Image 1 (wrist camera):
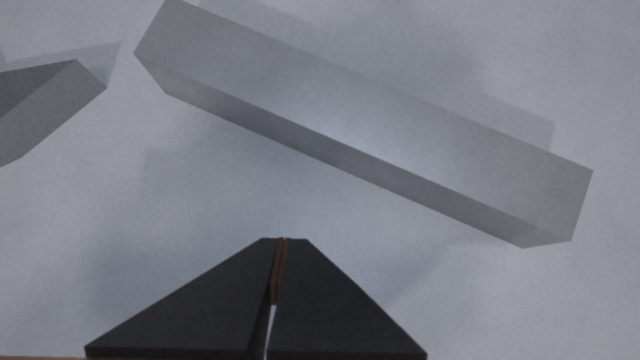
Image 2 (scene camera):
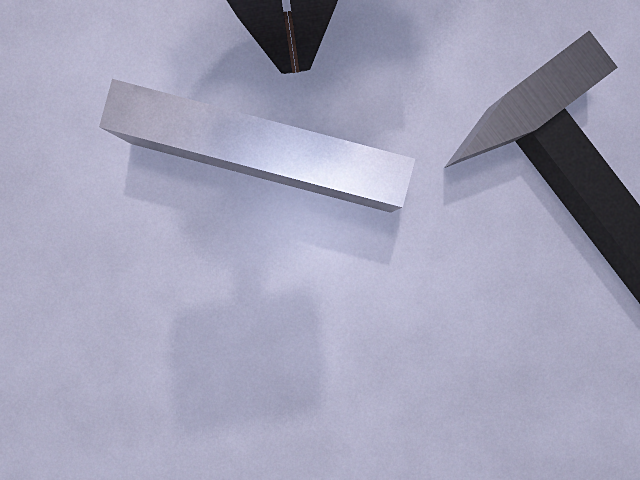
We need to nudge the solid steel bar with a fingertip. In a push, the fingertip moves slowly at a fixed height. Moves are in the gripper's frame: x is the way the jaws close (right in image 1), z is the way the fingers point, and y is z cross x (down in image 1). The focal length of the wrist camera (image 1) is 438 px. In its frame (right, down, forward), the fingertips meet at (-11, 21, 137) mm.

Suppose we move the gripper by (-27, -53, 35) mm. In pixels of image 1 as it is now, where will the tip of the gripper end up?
(212, 59)

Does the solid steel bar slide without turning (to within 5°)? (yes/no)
no
